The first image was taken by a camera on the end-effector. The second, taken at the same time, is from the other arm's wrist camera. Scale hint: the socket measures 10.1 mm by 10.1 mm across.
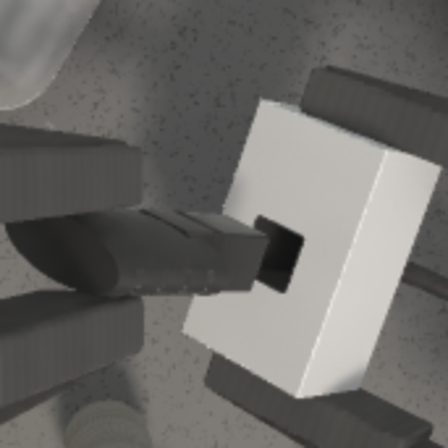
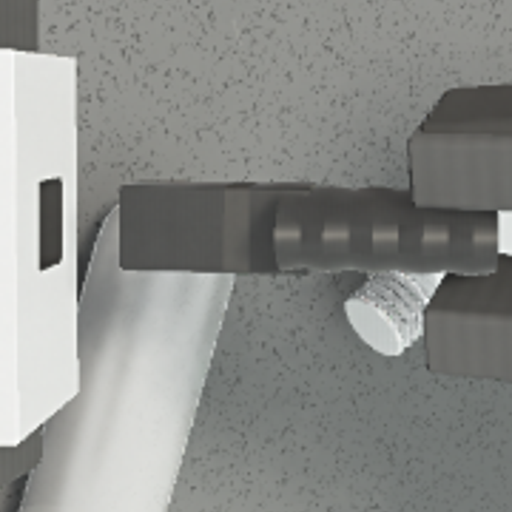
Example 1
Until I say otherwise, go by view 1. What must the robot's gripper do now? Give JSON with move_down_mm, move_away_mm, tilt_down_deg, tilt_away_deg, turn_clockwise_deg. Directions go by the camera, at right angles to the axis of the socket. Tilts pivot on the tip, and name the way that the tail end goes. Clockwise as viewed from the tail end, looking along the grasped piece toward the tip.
{"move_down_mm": 0.0, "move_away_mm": 0.0, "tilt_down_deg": 0, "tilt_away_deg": 0, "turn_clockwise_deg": 0}
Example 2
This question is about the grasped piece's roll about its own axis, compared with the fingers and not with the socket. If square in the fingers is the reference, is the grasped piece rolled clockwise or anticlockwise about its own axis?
clockwise
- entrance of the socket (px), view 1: (271, 254)
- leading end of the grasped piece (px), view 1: (238, 253)
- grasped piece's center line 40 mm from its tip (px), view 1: (66, 247)
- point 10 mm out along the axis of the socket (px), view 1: (236, 253)
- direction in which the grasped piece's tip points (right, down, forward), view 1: [0.59, 0.04, 0.80]
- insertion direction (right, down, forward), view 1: [0.59, 0.03, 0.81]
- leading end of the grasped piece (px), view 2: (128, 224)
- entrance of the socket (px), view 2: (50, 223)
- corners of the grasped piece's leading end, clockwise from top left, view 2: (119, 187), (136, 182), (136, 259), (120, 268)
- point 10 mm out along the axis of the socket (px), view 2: (132, 224)
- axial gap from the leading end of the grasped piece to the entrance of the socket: 9.5 mm
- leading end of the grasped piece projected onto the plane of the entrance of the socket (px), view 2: (50, 223)
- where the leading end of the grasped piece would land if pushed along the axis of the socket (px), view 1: (271, 254)
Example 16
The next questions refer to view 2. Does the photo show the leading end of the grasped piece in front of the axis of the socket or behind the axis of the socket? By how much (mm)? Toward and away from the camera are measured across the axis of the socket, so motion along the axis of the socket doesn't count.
0.0 mm
